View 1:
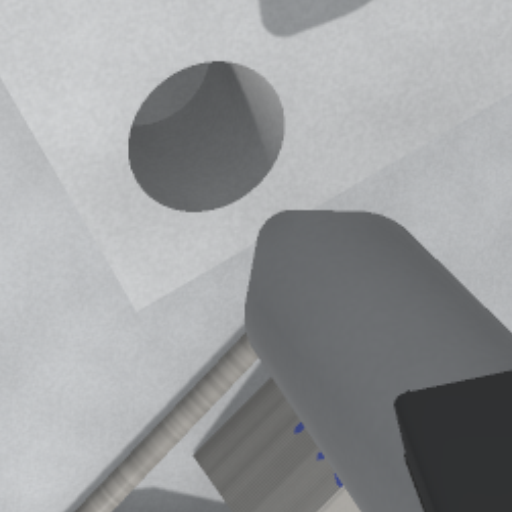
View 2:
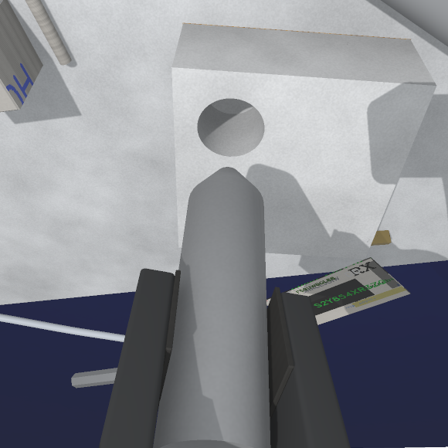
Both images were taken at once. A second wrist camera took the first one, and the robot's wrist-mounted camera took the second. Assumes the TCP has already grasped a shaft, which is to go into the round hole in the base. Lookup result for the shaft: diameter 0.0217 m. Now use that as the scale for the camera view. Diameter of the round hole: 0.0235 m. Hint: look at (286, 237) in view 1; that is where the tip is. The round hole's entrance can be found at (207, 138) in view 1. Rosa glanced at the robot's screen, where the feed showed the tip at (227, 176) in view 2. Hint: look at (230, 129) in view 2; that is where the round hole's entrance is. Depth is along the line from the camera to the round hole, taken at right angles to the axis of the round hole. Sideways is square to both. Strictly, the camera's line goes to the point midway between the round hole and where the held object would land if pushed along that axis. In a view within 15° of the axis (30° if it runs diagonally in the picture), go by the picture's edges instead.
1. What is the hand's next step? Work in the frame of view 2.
It's lined up and straight, so push it straight in.

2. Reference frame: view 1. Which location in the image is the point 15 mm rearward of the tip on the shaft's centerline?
(344, 308)

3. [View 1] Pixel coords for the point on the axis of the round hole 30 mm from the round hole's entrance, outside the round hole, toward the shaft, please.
(299, 249)

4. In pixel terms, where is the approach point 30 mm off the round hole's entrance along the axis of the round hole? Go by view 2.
(227, 184)

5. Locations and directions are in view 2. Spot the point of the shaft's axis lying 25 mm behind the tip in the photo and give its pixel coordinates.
(224, 235)

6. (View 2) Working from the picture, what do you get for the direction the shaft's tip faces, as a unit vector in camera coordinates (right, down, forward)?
[0.03, -0.72, 0.69]

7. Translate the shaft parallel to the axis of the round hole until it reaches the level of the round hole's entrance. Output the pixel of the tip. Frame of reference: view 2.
(230, 128)

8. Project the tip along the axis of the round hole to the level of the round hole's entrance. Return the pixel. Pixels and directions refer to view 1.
(205, 140)

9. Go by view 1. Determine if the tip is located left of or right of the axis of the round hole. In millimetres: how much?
0.4 mm left
